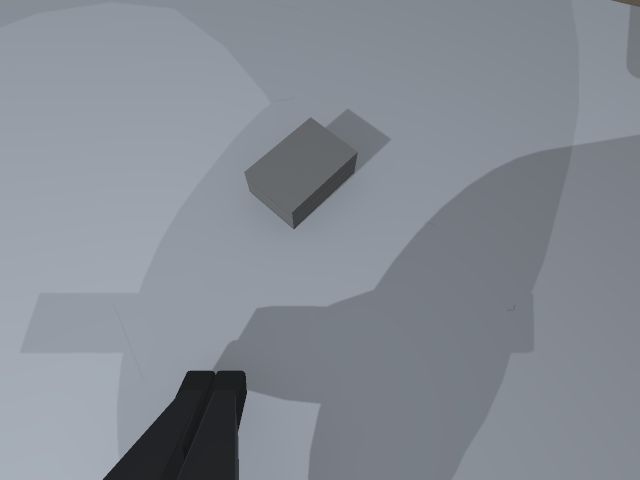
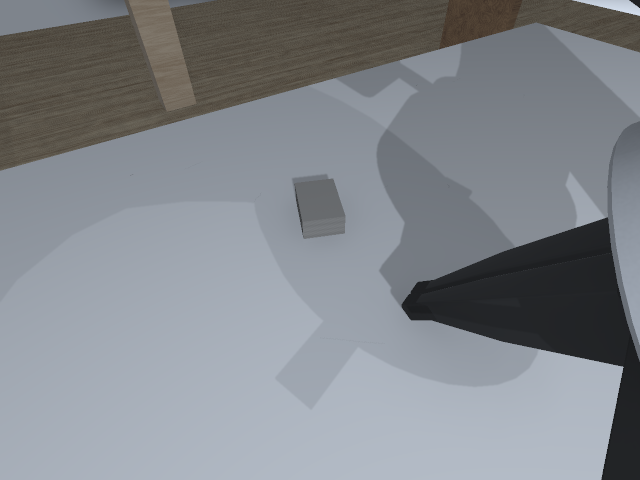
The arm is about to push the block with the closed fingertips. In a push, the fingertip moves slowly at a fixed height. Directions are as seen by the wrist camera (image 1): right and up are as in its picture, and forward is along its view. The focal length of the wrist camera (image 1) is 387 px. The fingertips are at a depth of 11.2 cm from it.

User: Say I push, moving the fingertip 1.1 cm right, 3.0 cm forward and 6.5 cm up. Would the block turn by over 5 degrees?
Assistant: Yes

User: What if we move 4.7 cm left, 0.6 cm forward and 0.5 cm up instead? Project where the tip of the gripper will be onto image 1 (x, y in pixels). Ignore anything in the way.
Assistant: (68, 360)
